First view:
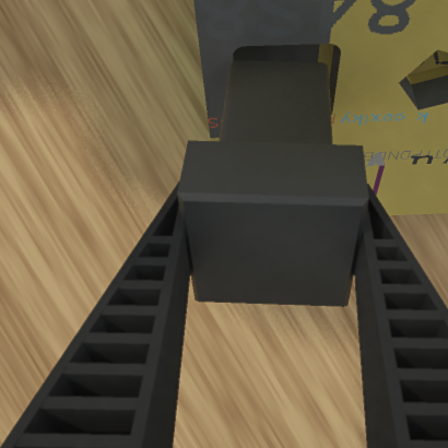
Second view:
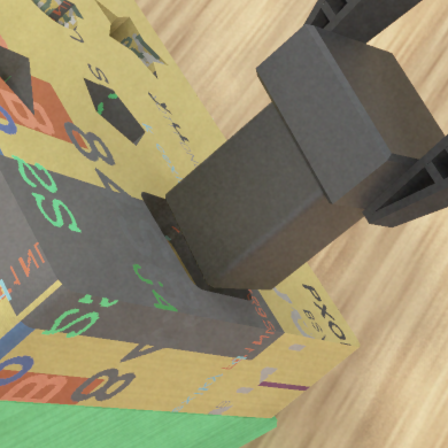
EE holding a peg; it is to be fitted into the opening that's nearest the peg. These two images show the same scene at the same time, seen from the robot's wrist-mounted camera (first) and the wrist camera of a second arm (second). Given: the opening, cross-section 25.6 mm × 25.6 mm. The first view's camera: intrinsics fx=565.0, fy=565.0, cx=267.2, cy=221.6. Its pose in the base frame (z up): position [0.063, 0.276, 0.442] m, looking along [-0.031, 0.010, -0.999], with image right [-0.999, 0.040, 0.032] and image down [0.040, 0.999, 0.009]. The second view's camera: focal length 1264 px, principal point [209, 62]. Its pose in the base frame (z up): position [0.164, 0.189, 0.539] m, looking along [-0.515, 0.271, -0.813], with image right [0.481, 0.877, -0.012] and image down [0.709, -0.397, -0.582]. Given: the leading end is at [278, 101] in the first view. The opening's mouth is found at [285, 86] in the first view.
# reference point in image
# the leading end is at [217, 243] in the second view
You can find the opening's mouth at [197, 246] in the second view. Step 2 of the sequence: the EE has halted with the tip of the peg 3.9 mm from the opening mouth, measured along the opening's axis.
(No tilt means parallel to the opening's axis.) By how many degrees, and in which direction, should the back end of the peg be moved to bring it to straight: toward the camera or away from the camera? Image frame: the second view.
10°, away from the camera

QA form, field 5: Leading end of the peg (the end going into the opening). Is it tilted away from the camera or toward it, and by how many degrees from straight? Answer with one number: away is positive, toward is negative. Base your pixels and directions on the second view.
10°

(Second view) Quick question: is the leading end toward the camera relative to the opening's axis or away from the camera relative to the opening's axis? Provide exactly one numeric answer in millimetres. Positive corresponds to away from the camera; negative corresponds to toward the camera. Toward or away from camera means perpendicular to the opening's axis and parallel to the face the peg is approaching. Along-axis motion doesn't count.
0.2

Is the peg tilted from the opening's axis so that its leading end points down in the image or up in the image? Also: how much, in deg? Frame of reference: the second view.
up, 1°

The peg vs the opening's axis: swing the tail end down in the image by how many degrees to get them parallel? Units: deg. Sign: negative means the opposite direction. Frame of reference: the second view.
-1

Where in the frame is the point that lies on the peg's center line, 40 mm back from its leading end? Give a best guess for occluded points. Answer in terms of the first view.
[273, 221]

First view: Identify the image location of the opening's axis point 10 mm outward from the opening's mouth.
[288, 115]

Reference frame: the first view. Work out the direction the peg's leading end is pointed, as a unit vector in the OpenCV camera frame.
[0.04, -0.74, 0.67]

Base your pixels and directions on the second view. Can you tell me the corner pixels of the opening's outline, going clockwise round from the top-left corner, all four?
[136, 189], [198, 209], [255, 302], [195, 288]

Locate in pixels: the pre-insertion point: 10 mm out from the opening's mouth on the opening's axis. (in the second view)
[231, 216]

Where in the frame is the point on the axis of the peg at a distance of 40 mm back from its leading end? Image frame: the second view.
[355, 128]

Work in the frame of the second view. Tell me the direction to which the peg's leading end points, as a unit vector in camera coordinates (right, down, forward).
[-0.68, 0.62, 0.39]

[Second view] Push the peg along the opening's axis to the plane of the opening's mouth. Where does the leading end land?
[204, 254]

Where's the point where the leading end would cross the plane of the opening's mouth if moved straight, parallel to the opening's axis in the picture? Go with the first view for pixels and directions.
[277, 90]
